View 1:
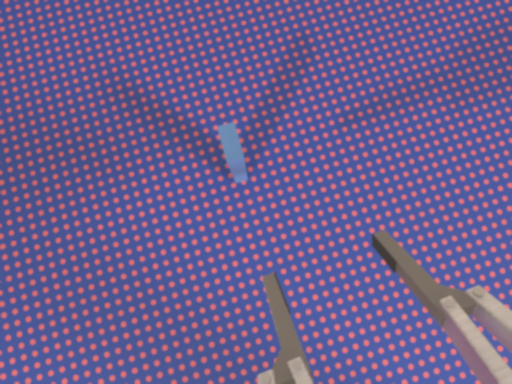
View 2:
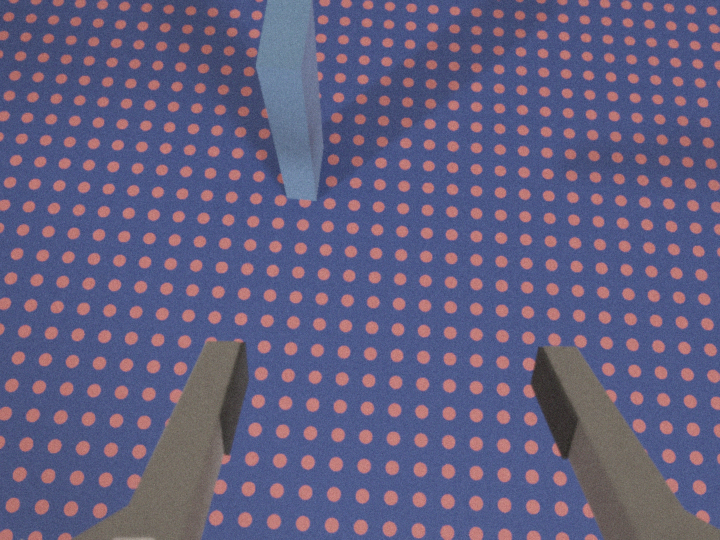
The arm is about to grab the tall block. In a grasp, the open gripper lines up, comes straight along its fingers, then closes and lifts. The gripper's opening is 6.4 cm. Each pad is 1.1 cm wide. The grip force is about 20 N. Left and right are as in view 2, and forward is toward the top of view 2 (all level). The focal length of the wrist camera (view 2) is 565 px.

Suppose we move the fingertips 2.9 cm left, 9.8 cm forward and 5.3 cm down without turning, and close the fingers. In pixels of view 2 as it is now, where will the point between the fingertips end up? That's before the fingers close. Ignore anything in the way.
(296, 111)

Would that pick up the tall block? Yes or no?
Yes
